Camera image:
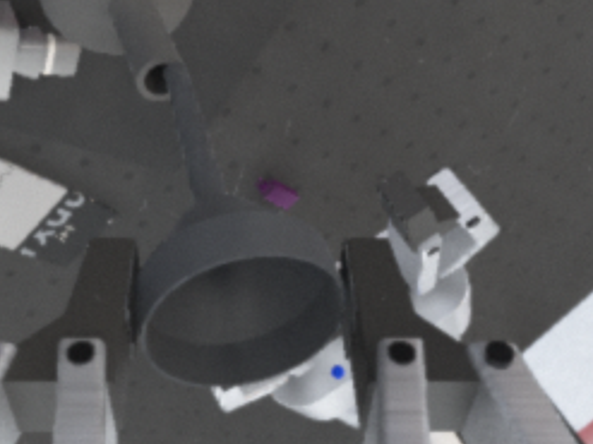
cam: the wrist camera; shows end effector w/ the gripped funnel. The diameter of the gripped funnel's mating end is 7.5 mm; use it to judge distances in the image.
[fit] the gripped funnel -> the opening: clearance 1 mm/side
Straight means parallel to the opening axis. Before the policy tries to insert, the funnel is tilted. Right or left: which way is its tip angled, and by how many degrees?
Right, 5 degrees

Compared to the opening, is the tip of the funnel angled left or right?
Right.

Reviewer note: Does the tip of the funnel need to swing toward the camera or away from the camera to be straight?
The tip needs to swing 3° toward the camera.

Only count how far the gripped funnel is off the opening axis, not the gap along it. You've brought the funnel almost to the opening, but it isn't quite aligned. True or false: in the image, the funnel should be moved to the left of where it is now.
True

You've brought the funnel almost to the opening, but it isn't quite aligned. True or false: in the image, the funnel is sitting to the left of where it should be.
False
